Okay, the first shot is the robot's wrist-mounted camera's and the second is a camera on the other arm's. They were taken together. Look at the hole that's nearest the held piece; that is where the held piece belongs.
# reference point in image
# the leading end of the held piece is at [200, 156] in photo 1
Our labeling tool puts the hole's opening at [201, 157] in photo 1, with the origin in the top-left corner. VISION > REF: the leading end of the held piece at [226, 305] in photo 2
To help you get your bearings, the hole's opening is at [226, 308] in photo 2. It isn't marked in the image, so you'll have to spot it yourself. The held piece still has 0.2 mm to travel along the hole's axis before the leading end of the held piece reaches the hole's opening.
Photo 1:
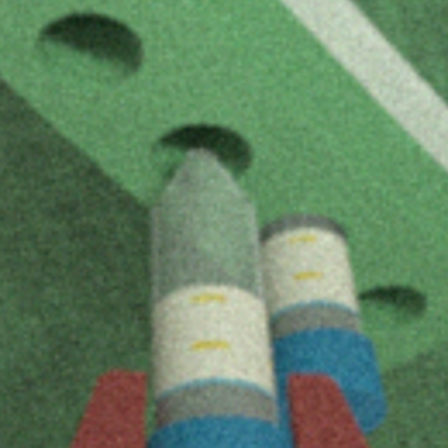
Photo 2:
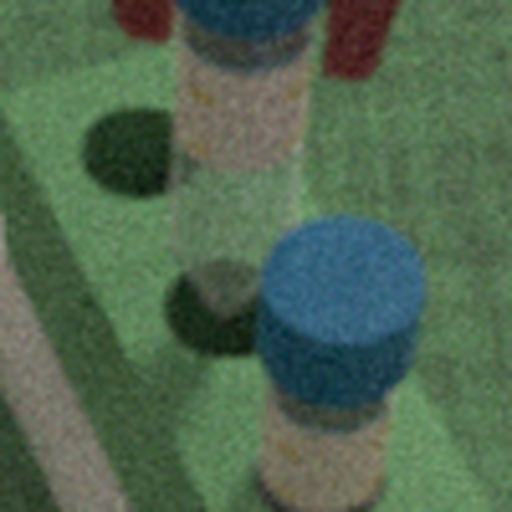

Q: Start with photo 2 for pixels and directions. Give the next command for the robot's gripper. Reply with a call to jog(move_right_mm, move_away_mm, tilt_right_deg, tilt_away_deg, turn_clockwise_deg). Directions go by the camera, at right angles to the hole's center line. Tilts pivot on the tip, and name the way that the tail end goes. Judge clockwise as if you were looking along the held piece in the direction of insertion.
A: jog(0.1, -0.4, 0, 0, 0)
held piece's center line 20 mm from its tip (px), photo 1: [206, 258]
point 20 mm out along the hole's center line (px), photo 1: [206, 258]
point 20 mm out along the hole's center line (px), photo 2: [233, 192]
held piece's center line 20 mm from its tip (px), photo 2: [234, 188]
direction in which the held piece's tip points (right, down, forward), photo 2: [-0.01, 0.51, 0.86]
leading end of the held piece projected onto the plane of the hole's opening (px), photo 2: [226, 306]
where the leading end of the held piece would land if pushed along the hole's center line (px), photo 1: [200, 155]
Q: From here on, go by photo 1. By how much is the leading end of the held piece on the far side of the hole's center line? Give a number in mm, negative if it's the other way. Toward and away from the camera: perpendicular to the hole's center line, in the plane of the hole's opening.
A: -0.4
